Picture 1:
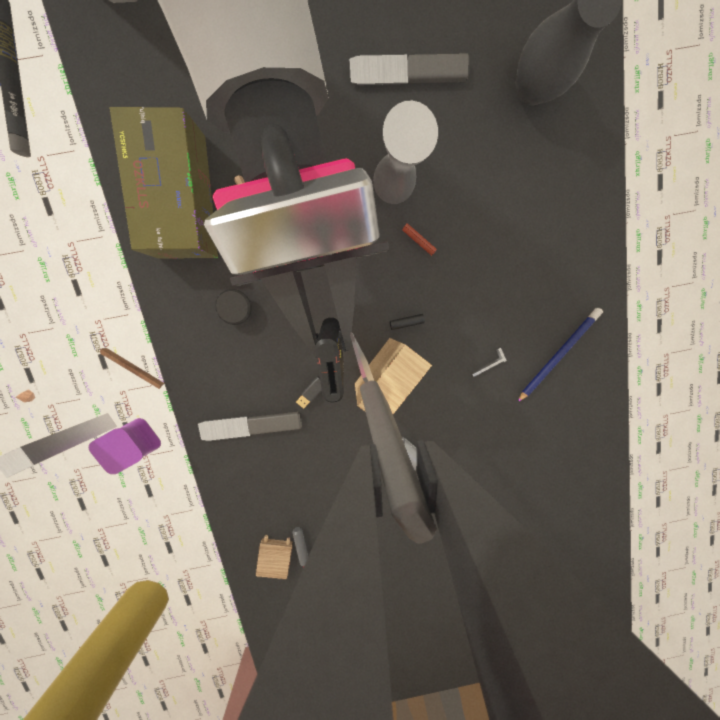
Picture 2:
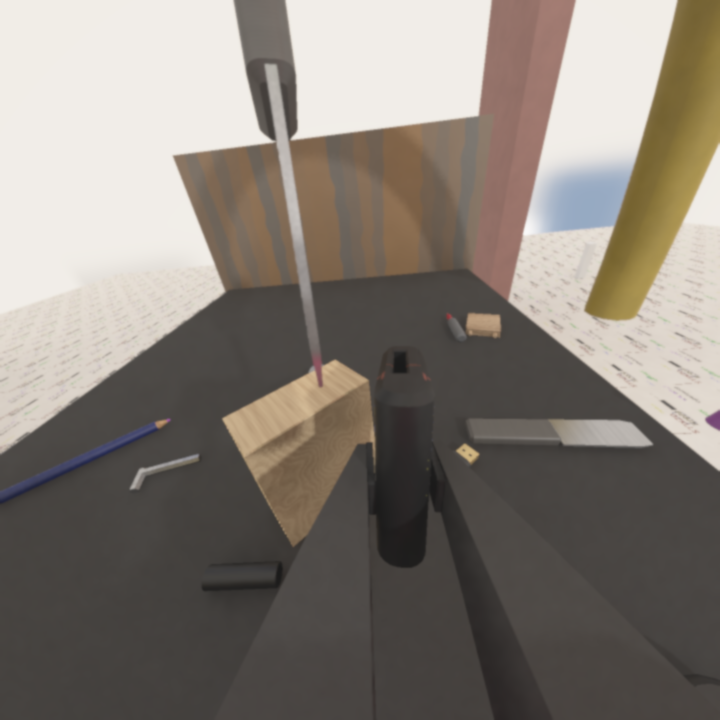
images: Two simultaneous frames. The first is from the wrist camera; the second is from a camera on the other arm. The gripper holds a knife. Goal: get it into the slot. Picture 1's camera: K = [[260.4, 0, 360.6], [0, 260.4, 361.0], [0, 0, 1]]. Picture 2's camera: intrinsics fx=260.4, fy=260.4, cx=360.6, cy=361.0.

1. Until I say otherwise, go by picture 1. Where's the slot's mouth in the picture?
[331, 378]

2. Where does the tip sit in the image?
[357, 344]

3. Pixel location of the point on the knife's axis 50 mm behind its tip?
[371, 386]

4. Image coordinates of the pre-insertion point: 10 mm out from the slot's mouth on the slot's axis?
[331, 385]

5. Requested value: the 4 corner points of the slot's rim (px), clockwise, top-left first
[326, 362], [332, 362], [336, 393], [331, 394]

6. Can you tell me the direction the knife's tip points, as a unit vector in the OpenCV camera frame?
[-0.15, -0.49, 0.86]

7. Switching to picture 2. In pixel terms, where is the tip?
[318, 376]

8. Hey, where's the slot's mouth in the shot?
[399, 359]

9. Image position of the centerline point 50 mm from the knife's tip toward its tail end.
[283, 157]

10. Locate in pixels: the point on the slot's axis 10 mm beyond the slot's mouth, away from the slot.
[400, 331]

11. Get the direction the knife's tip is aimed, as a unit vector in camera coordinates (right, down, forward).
[0.12, 0.97, 0.21]

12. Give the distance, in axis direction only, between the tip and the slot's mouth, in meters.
0.0034 m

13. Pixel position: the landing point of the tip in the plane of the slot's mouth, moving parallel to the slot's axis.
[319, 388]

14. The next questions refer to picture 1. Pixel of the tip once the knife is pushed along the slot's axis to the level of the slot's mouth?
[357, 342]

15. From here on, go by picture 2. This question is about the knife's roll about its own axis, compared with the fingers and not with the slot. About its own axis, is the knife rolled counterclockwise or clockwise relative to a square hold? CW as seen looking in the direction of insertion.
counterclockwise

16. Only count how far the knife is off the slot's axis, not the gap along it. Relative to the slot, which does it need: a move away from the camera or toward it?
away

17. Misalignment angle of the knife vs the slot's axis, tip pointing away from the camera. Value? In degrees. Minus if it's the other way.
-5

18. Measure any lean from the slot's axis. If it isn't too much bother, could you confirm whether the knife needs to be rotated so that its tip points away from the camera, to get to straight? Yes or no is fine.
Yes

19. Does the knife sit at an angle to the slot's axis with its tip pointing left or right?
right

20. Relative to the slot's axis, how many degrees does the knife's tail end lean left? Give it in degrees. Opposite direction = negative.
5

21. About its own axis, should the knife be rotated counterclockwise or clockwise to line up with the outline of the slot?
clockwise

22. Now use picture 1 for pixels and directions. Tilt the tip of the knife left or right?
Right

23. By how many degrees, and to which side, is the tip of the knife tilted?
6° to the left
